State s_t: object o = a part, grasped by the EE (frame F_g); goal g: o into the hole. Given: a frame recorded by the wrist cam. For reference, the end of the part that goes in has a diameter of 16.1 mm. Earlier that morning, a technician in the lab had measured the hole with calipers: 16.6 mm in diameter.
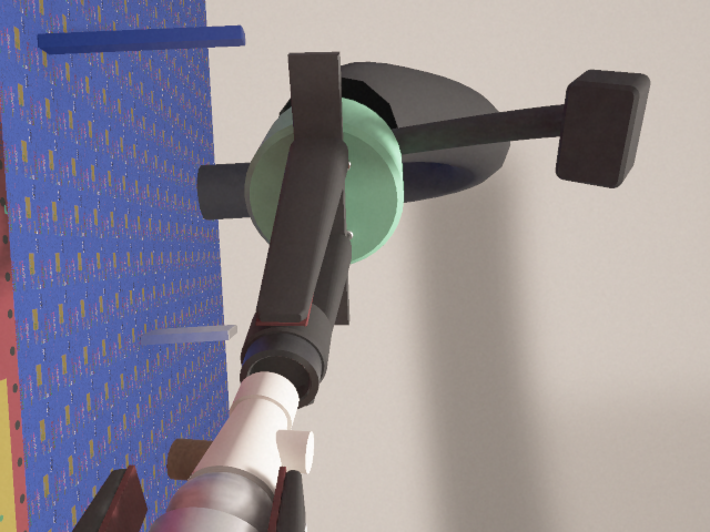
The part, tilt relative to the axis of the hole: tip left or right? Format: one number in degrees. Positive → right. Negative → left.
4

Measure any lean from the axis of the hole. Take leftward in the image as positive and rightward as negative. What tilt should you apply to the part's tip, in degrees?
4°
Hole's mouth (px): (279, 381)
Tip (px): (269, 394)
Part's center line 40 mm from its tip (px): (221, 525)
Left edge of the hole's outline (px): (249, 374)
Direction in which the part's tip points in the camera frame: [0.13, -0.48, 0.87]
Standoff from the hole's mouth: 5.4 mm
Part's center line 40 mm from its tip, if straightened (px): (235, 527)
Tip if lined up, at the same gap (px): (276, 395)
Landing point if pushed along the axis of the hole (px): (272, 381)
